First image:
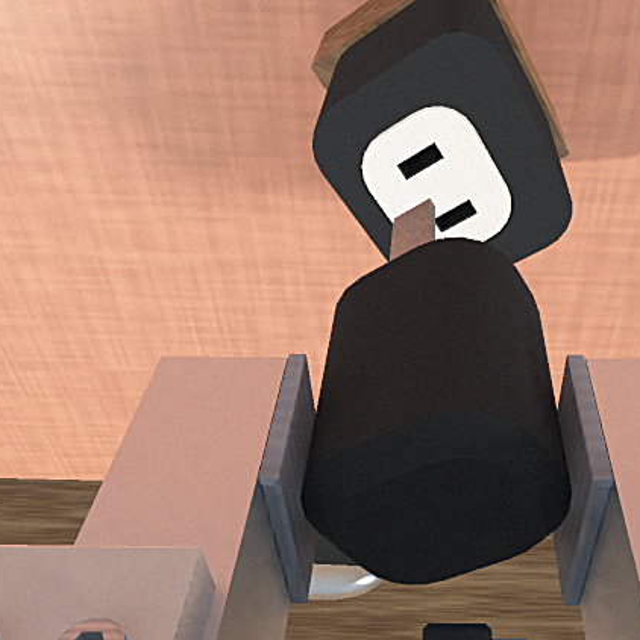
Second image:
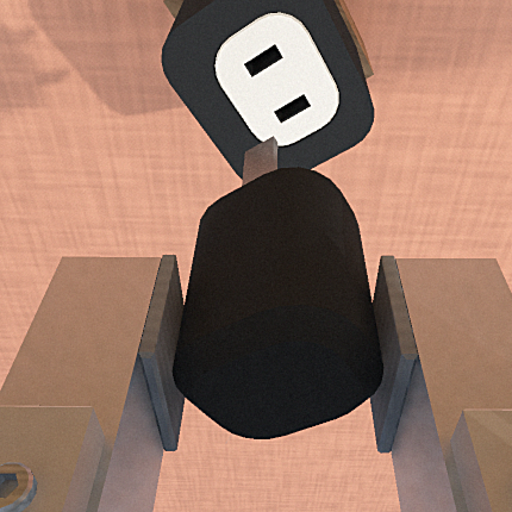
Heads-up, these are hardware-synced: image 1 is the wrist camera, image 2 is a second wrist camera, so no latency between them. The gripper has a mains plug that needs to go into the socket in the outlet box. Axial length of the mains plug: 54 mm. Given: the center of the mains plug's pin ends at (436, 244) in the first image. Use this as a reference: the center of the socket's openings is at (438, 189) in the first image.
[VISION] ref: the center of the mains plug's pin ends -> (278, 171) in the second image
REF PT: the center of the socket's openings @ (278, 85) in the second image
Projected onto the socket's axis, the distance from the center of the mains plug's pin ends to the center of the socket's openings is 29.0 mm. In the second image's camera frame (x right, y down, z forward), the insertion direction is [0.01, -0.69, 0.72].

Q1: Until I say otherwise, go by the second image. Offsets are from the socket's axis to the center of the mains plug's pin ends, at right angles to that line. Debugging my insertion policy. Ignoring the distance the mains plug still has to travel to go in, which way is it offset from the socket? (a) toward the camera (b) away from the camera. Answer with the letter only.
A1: b
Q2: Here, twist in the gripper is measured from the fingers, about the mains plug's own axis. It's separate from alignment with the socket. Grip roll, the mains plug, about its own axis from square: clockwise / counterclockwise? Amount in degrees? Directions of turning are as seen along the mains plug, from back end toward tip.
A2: counterclockwise, 31°
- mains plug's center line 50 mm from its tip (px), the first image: (435, 499)
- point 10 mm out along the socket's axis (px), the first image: (438, 215)
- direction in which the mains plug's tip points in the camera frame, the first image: [0.01, -0.70, 0.72]
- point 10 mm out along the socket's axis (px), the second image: (278, 104)
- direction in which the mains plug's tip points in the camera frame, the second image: [0.01, -0.69, 0.72]
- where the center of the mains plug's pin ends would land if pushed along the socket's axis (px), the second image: (279, 107)
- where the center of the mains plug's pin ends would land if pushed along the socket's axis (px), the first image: (437, 163)
